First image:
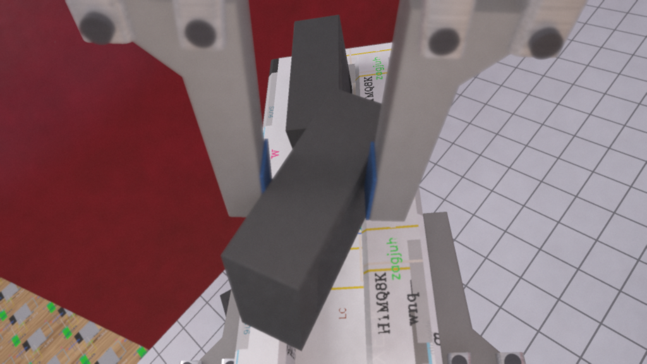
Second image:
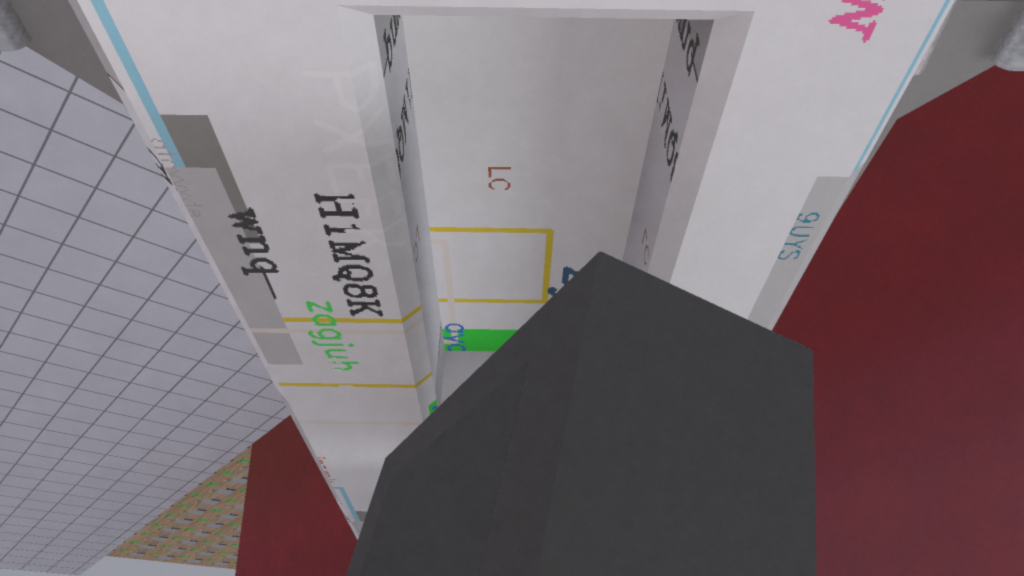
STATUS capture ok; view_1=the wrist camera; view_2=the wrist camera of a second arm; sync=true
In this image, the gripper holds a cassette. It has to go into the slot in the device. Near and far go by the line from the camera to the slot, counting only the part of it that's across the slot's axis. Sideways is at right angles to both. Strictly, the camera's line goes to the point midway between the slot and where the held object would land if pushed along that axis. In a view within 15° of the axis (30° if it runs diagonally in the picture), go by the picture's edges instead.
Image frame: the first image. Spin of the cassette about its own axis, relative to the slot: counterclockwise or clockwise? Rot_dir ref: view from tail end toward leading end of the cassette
Clockwise

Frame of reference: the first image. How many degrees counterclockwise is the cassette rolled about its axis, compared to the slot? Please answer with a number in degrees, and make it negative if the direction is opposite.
-24

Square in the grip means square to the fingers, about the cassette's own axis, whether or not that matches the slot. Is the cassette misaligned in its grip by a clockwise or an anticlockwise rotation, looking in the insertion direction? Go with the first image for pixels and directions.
Clockwise

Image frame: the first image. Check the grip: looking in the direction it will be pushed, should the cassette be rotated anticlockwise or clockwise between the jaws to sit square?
It should be rotated anticlockwise between the jaws.

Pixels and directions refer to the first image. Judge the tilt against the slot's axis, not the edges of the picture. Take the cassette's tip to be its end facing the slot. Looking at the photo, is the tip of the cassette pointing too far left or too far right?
It's pointing too far left.

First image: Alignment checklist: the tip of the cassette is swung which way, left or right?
left

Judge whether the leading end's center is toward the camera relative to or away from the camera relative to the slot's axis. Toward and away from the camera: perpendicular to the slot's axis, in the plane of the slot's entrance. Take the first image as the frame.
Away

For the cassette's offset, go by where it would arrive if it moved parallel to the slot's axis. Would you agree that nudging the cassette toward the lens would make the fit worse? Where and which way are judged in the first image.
No

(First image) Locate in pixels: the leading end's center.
[316, 251]

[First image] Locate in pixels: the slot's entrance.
[325, 285]

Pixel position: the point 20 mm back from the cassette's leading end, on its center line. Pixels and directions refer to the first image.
[318, 214]

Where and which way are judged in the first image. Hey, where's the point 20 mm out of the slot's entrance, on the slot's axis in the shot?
[312, 256]

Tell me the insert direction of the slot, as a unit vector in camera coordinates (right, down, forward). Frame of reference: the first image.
[0.18, 0.57, 0.80]

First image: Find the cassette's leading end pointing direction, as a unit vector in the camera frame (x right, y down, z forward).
[-0.03, 0.61, 0.79]

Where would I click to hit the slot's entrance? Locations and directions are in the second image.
[530, 302]

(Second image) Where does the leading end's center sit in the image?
[537, 416]

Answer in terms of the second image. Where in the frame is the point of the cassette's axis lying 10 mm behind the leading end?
[516, 513]

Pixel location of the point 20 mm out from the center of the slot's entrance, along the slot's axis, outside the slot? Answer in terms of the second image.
[531, 495]

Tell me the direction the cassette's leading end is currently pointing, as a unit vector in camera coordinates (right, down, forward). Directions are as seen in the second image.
[0.22, -0.81, 0.55]

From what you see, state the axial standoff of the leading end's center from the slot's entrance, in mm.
9 mm

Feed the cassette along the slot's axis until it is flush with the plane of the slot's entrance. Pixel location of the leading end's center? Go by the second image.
[537, 339]

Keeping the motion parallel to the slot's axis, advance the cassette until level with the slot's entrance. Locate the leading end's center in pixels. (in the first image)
[322, 263]

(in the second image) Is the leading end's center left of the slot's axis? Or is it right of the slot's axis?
Right

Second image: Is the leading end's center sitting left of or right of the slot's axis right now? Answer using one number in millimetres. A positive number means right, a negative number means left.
+1
